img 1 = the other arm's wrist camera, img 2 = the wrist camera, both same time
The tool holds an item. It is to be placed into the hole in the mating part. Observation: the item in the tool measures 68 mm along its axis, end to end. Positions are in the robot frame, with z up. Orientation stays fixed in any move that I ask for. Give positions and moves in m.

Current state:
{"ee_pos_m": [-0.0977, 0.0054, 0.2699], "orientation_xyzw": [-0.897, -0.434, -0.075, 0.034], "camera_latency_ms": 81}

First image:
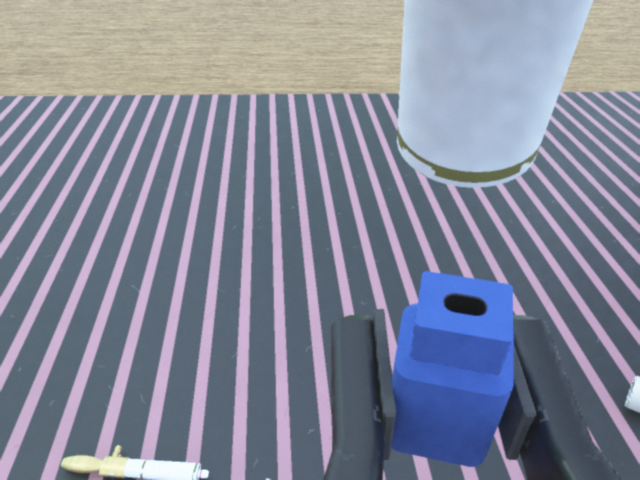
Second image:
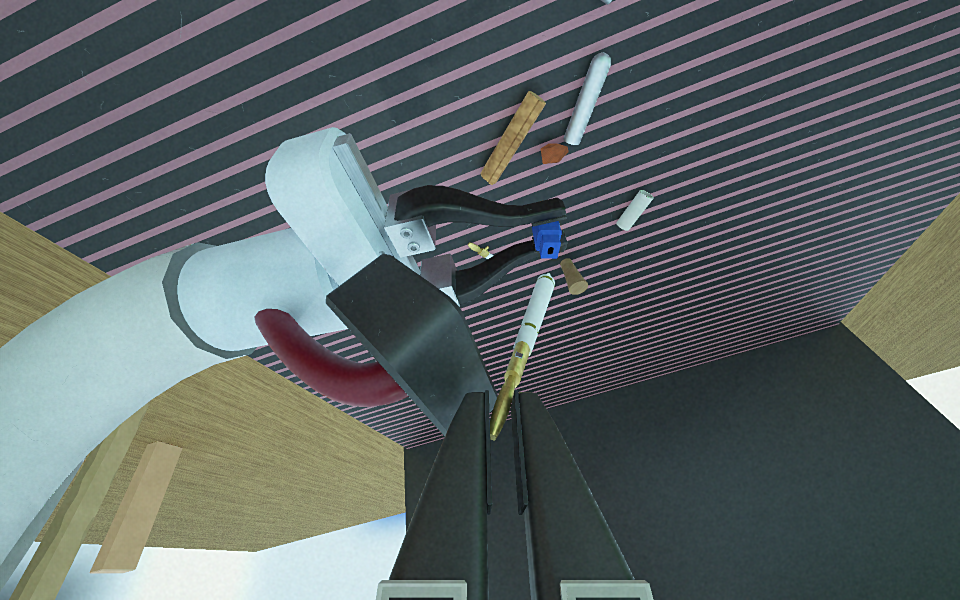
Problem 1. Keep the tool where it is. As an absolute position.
[-0.0977, 0.0054, 0.2699]
